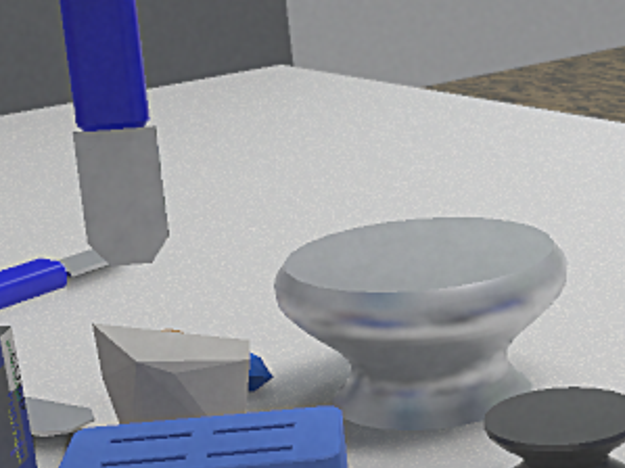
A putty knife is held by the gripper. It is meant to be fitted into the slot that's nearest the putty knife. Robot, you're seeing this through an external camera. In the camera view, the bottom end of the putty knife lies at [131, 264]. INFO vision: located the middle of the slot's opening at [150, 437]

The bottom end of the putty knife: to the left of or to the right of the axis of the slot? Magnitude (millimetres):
Right, 2.6 mm
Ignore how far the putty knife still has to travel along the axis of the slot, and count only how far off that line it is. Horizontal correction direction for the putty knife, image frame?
left
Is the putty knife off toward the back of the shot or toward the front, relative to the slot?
Toward the back
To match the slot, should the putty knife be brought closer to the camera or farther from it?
Closer
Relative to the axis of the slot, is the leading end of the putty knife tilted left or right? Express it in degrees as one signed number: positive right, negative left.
-1
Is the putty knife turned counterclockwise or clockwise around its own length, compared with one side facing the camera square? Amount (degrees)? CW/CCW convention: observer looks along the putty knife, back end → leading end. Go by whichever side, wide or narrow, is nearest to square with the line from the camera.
Clockwise, 10°
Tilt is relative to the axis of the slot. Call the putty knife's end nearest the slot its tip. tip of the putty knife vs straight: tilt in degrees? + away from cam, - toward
-8°
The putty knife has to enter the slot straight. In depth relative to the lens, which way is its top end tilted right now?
Away from the lens
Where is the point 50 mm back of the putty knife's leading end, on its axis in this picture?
[111, 105]
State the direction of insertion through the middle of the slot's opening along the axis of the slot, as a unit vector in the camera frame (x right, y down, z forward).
[0.06, 0.93, 0.36]
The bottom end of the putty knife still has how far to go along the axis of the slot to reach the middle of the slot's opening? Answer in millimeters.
57.6 mm
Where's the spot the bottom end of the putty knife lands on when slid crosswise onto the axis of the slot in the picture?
[123, 268]
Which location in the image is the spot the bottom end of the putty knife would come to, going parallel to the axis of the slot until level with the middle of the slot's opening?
[157, 432]
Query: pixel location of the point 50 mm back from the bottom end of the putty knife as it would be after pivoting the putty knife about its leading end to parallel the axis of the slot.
[107, 108]
